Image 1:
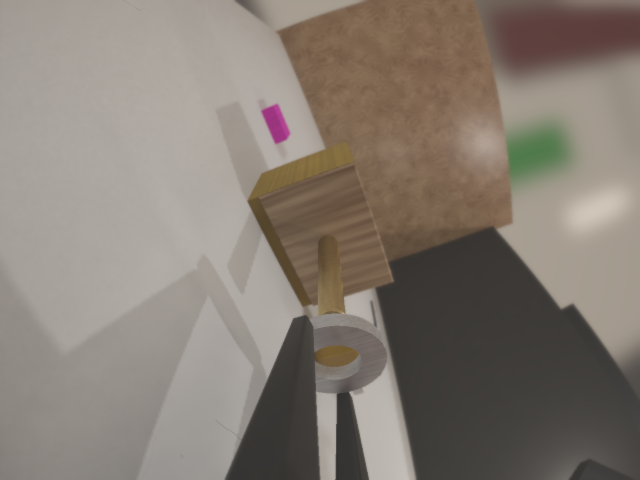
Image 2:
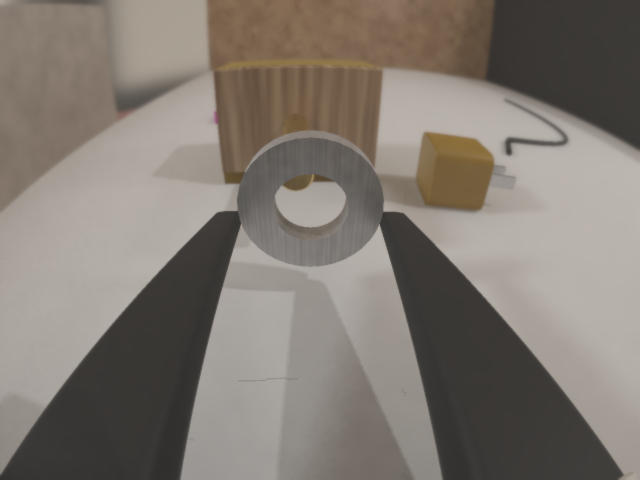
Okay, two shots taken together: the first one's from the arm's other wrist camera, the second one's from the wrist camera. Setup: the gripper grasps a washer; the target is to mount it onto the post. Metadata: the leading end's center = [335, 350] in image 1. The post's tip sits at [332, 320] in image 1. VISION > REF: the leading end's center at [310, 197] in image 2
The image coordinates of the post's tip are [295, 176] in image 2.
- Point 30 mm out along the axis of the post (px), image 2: [295, 237]
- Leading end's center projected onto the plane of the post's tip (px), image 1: [333, 327]
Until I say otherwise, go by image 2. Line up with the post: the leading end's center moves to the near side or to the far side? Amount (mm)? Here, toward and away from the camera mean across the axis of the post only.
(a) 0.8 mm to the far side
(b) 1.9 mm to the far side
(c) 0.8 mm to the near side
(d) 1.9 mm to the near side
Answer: c
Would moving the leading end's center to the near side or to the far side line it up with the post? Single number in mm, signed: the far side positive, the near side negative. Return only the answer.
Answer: -0.8
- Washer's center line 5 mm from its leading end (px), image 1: [335, 361]
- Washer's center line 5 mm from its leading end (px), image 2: [310, 207]
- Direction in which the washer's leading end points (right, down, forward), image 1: [0.00, -0.45, 0.89]
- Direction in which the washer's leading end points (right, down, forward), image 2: [-0.02, -0.57, 0.82]
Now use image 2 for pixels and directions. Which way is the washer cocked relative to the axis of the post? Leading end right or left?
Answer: Right
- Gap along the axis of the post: 11.7 mm
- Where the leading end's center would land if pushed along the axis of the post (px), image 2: [308, 177]
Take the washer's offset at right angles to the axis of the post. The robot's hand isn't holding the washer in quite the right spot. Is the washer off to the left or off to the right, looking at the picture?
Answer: It's off to the right.
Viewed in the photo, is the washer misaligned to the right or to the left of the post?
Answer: Right
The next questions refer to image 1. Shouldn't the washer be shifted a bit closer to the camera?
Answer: Yes
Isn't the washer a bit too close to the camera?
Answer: No
